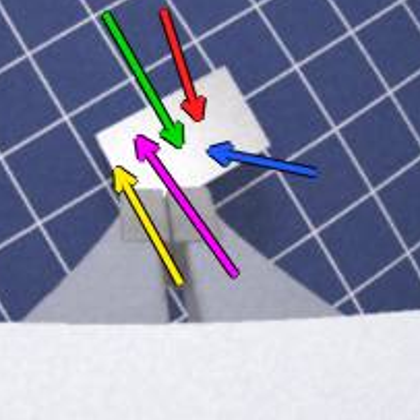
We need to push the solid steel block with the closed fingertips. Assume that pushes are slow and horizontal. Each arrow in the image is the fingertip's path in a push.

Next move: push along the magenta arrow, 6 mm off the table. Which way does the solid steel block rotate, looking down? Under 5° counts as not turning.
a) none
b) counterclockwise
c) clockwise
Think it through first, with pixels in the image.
The push goes from (234, 274) to (139, 139).
In the image, it goes mostly up.
The center of mass is at (181, 144).
The push's line passes left of the center of mass.
Pushing up, left of the center of mass, turns it clockwise.
Answer: c
